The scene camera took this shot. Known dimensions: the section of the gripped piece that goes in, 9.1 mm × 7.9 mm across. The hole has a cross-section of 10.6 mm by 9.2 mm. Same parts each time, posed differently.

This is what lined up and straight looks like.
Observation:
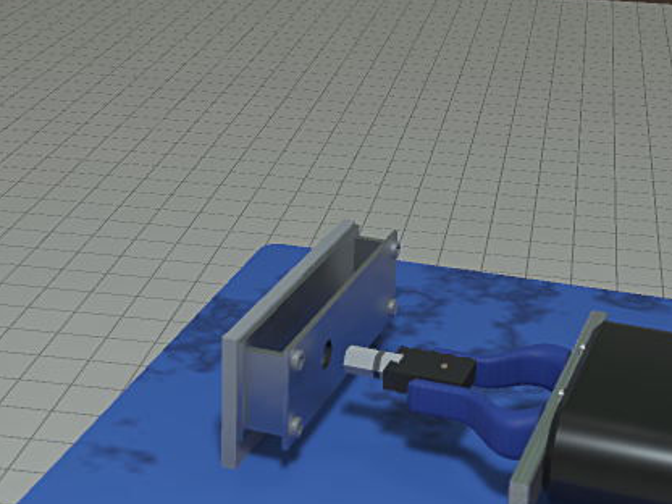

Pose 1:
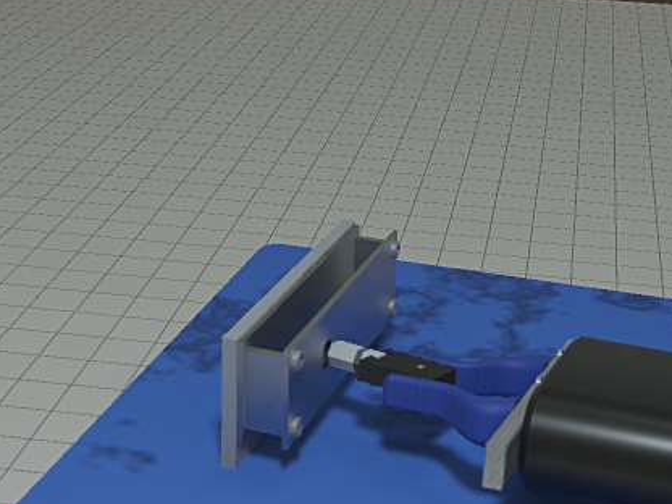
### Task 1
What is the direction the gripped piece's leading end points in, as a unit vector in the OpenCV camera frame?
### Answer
[-0.85, -0.16, 0.50]

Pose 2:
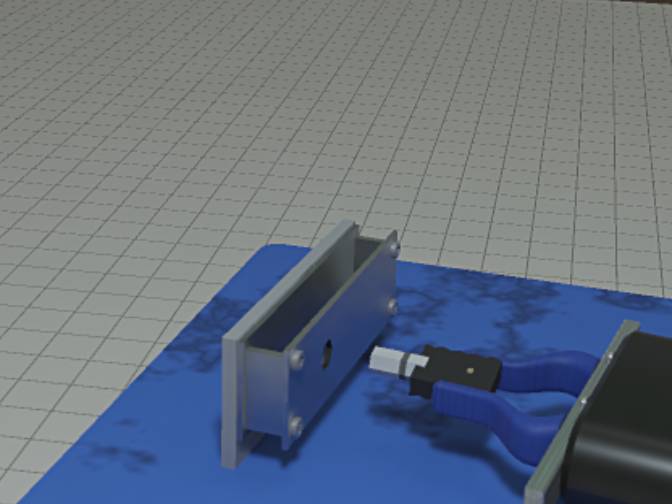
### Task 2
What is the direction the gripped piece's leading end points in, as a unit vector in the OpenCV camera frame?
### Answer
[-0.95, -0.15, 0.27]

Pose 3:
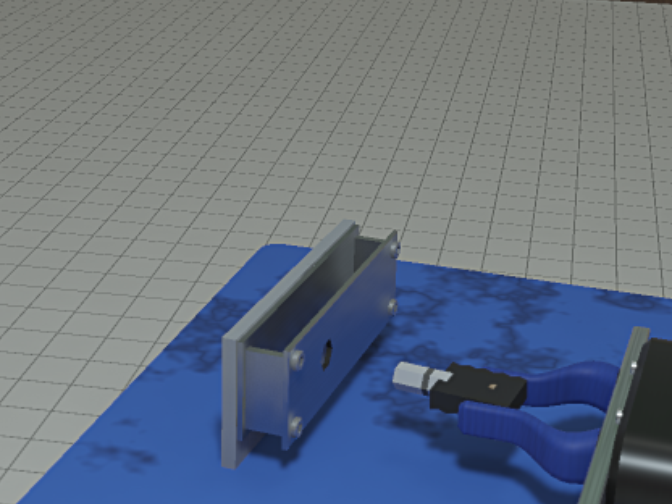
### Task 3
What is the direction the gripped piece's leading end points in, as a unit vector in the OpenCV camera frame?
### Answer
[-0.91, -0.13, 0.40]

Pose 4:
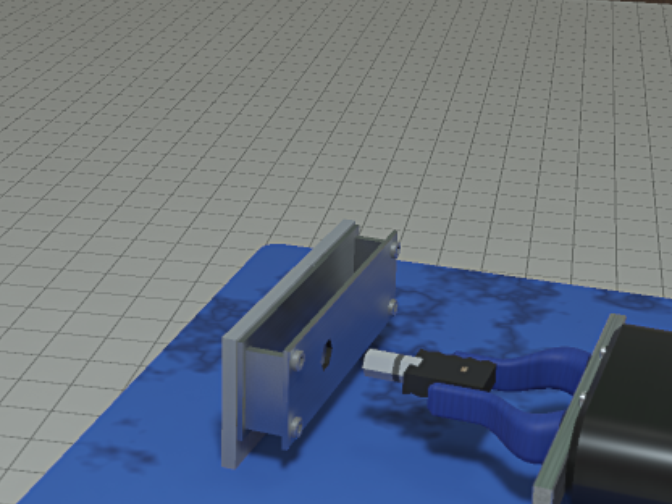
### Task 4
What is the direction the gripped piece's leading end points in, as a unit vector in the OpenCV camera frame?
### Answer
[-0.95, -0.12, 0.30]

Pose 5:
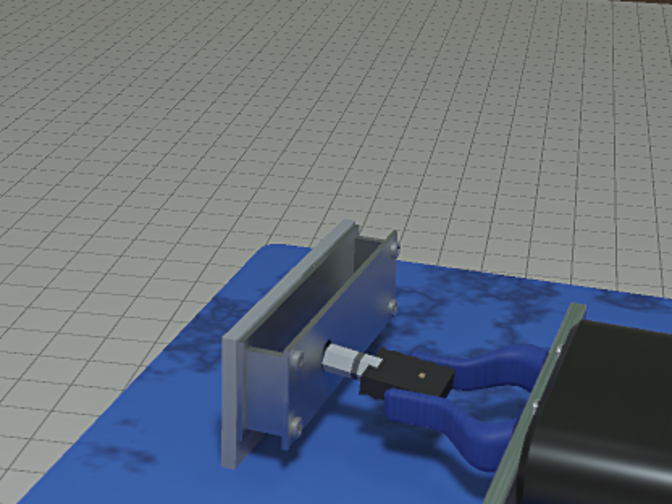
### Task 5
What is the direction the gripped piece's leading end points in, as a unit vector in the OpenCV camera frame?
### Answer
[-0.93, -0.23, 0.29]

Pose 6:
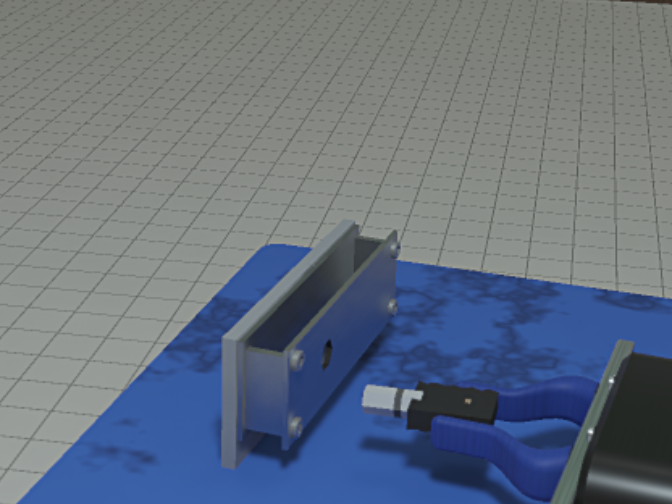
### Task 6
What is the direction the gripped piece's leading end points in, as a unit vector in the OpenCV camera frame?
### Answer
[-0.98, -0.08, 0.19]
